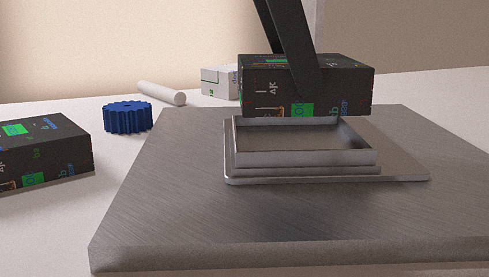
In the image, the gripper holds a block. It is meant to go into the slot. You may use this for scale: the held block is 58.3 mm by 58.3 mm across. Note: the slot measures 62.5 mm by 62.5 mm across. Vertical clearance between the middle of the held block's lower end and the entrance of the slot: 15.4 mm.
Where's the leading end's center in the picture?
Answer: x=296, y=102
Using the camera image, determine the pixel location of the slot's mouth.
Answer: x=294, y=129
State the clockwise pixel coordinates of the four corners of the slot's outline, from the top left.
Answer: x=234, y=115, x=337, y=113, x=373, y=148, x=238, y=151
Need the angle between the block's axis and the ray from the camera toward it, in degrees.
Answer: 77 deg
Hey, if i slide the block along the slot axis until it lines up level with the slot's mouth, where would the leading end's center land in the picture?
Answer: x=294, y=130
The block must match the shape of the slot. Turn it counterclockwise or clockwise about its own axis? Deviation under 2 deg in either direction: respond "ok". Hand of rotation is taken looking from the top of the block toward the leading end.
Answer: ok
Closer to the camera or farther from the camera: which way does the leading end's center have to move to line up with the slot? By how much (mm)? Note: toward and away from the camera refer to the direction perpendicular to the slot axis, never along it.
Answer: farther, 1.8 mm
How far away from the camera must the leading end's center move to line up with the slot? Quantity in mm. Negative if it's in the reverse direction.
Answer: +1.8
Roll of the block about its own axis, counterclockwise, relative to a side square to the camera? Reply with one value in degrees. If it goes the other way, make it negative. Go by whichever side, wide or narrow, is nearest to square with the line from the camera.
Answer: +10
